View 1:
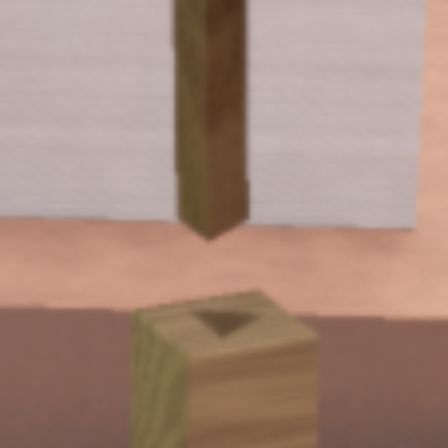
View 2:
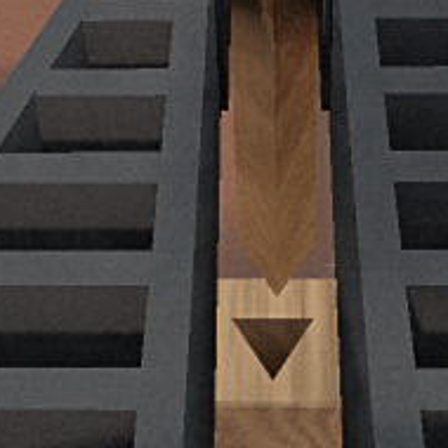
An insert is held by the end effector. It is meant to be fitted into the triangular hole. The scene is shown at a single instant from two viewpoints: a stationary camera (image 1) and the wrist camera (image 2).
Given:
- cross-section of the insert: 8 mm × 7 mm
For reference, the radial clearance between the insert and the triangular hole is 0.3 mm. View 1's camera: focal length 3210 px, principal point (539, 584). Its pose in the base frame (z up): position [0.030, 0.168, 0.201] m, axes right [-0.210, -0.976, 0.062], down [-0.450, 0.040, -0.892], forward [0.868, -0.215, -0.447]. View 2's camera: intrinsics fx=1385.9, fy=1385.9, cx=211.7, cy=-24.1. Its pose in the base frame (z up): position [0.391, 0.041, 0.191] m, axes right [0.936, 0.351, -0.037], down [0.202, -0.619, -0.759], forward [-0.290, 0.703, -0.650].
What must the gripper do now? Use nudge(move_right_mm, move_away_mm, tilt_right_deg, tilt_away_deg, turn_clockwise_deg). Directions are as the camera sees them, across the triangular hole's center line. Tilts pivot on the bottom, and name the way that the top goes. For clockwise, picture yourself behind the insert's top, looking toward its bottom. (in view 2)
nudge(-0.5, -1.7, 0, -2, 0)

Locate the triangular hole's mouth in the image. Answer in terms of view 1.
(225, 320)

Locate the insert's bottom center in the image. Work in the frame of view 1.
(211, 228)

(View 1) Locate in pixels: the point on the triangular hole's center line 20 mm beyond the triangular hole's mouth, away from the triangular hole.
(228, 148)

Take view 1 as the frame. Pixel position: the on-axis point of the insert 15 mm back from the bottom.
(209, 97)

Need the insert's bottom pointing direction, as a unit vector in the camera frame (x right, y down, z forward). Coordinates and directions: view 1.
[-0.04, 0.89, 0.46]

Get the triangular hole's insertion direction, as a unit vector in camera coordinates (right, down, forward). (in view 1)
[-0.06, 0.89, 0.45]

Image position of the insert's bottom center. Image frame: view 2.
(276, 262)

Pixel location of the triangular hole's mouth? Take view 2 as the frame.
(272, 338)

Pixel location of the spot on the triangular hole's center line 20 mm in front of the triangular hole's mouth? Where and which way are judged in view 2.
(270, 218)

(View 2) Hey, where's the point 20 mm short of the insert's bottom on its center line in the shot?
(275, 125)

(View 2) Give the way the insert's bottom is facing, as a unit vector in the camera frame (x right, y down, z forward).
[0.04, 0.78, 0.63]

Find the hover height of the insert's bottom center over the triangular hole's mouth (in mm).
10.8

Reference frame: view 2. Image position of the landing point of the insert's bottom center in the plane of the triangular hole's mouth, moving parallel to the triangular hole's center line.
(277, 325)

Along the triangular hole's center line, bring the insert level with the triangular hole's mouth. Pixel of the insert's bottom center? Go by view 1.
(209, 321)

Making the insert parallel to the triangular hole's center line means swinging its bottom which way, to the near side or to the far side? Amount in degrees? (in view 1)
1 deg to the near side

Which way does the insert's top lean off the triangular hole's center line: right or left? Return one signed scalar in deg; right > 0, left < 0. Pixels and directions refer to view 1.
-1
